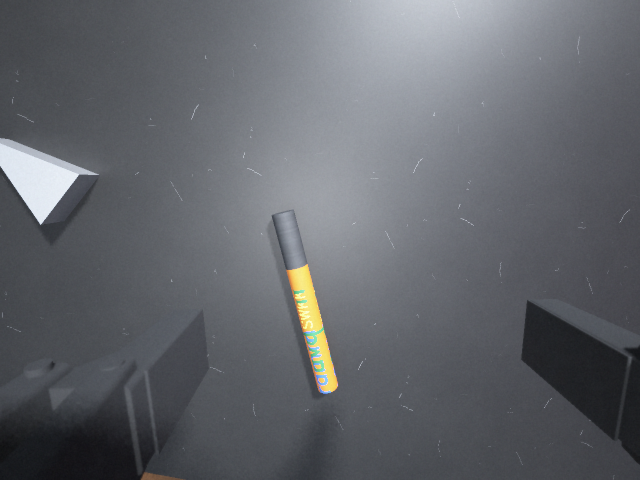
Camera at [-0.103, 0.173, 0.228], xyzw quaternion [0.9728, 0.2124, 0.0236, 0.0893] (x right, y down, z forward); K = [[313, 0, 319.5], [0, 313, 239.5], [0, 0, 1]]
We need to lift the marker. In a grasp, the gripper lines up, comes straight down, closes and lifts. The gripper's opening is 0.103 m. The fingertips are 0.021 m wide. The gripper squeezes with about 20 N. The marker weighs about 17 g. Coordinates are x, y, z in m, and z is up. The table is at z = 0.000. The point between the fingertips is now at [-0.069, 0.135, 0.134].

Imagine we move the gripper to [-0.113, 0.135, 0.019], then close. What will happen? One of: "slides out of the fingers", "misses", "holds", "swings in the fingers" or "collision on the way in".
misses
